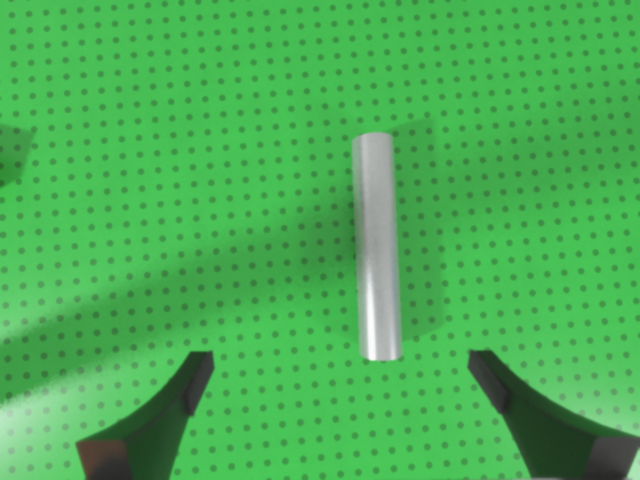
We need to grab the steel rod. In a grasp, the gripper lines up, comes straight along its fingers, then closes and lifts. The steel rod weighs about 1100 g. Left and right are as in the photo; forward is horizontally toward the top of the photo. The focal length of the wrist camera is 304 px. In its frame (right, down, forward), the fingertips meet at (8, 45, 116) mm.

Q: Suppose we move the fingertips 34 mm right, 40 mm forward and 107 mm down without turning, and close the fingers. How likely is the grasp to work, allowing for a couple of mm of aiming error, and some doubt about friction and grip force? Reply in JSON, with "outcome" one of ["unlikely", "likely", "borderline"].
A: {"outcome": "unlikely"}

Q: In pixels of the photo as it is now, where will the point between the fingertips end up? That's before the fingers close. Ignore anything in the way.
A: (375, 254)

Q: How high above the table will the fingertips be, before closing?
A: 34 mm
